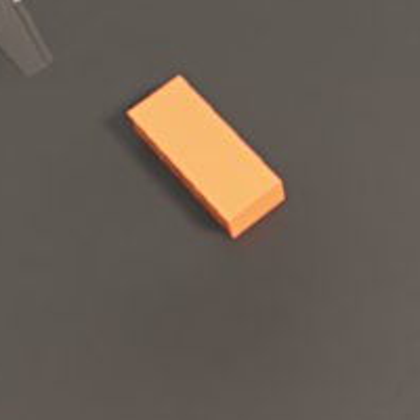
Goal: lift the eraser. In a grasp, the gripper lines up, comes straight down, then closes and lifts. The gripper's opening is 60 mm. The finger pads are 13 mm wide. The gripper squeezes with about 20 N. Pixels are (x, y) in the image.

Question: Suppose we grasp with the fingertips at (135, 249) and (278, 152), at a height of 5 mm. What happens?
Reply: It's held firmly, and lifts cleanly.
